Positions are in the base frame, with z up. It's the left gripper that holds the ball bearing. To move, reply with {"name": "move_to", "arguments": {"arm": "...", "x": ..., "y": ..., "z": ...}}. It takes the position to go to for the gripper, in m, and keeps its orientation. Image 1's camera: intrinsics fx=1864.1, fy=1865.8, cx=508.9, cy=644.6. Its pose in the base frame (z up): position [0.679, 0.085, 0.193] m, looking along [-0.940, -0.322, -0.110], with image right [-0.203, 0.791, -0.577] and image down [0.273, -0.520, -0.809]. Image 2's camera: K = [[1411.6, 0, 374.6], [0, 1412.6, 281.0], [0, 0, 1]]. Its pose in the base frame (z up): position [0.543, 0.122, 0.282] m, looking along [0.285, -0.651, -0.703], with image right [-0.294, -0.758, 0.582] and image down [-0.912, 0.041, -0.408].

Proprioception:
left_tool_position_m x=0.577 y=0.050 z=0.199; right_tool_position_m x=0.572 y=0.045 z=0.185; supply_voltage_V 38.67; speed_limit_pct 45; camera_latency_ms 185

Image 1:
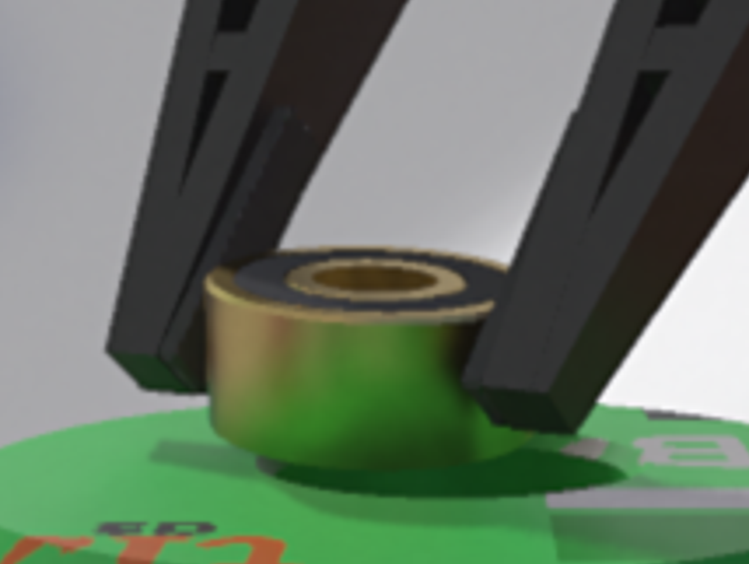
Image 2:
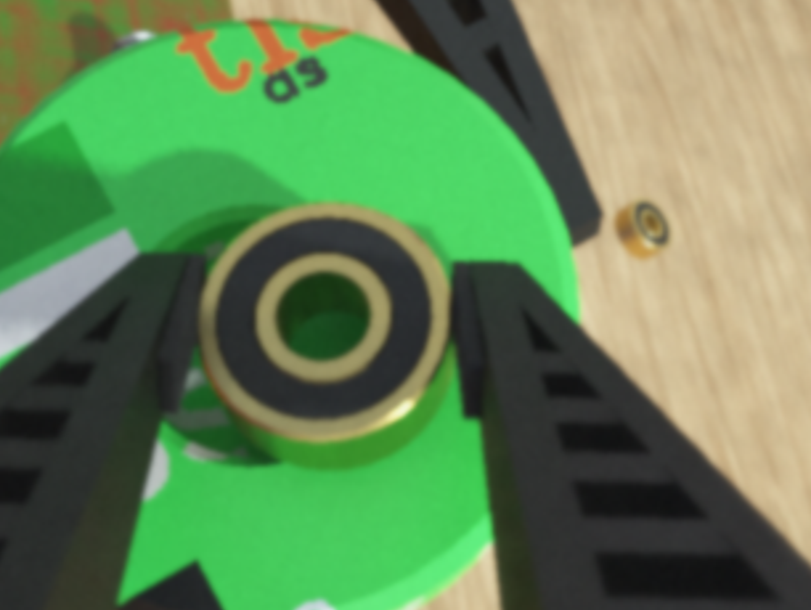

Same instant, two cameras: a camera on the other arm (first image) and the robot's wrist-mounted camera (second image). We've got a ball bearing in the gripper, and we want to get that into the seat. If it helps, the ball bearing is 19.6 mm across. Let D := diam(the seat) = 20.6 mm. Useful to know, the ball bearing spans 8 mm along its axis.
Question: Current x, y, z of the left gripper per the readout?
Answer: x=0.577 y=0.050 z=0.199

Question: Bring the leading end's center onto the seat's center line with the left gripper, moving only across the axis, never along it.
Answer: {"name": "move_to", "arguments": {"arm": "left", "x": 0.581, "y": 0.055, "z": 0.196}}

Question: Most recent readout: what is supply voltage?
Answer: 38.67 V
